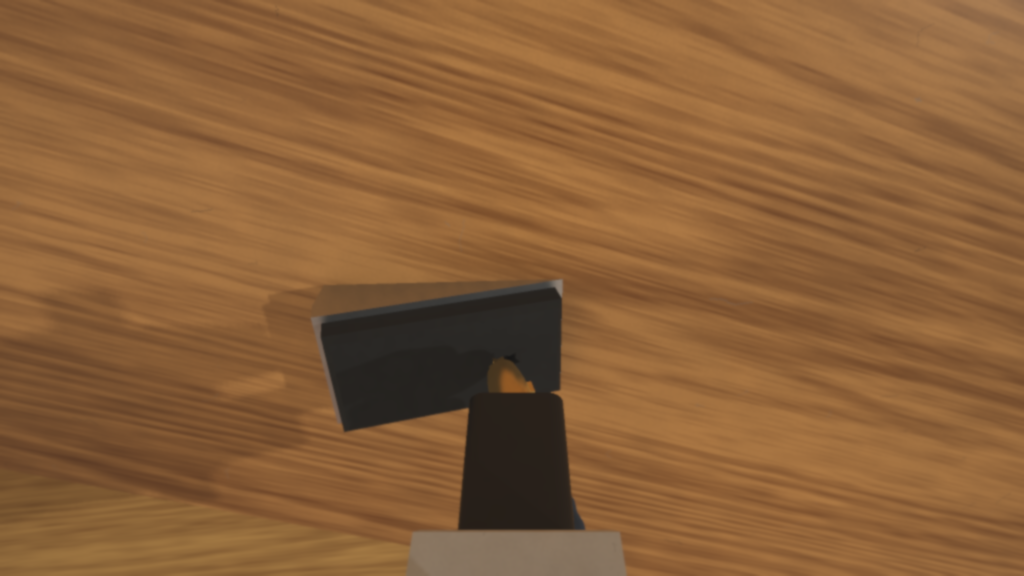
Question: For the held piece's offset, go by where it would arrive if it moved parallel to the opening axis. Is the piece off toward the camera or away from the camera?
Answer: toward the camera
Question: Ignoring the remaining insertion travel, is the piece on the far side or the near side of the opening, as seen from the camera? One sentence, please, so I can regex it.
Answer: It is on the near side.
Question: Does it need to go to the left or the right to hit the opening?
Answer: right
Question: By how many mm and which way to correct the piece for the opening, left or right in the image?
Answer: 3.4 mm right
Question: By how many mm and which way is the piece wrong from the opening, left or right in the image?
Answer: 3.4 mm left
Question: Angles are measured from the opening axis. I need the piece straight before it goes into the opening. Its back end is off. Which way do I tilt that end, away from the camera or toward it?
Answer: Toward the camera.
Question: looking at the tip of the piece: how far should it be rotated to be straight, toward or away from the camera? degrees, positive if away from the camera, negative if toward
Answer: +3°
